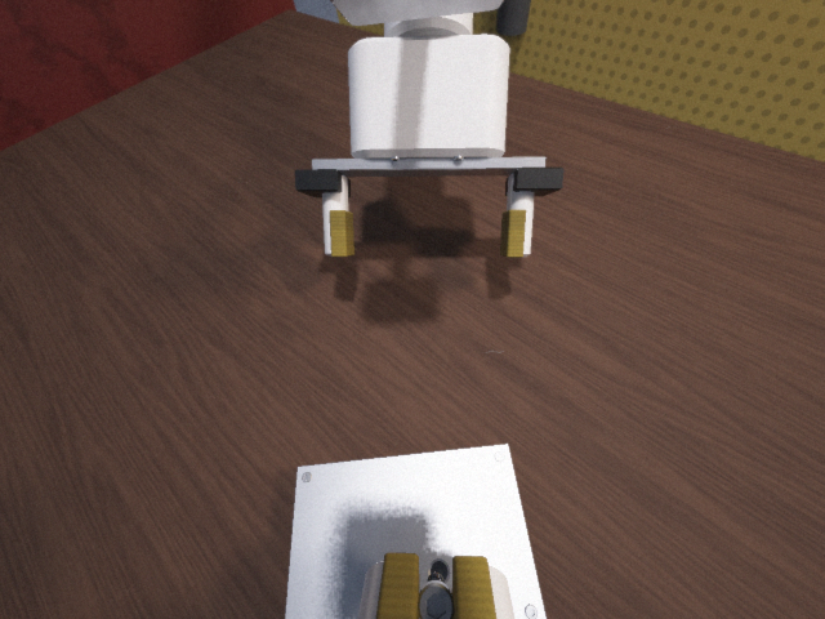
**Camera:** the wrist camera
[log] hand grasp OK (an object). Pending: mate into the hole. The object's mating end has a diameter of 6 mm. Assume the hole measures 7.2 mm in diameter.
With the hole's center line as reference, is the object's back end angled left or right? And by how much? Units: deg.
Right, 2°
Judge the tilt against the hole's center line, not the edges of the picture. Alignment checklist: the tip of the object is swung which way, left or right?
left
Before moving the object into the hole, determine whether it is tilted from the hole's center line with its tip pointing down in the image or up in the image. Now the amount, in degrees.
0°
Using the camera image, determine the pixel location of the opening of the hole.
[439, 572]
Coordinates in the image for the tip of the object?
[435, 582]
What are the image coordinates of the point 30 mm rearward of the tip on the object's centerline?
[435, 601]
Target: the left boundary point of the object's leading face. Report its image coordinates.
[427, 582]
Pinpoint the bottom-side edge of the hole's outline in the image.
[439, 583]
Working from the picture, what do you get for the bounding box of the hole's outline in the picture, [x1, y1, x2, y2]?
[430, 561, 447, 583]
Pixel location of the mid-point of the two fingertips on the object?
[435, 582]
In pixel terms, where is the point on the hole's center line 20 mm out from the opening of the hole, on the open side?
[437, 579]
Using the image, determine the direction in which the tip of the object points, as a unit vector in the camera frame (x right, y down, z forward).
[0.06, 0.52, 0.85]
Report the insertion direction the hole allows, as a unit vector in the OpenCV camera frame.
[0.09, 0.51, 0.85]
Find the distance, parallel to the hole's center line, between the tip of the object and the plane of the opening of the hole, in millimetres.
Hard to tell from nearly end-on: roughly 16 to 34 mm. A side view would settle it.
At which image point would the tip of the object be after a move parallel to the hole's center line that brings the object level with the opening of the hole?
[438, 570]
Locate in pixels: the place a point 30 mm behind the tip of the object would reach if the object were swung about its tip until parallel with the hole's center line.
[431, 601]
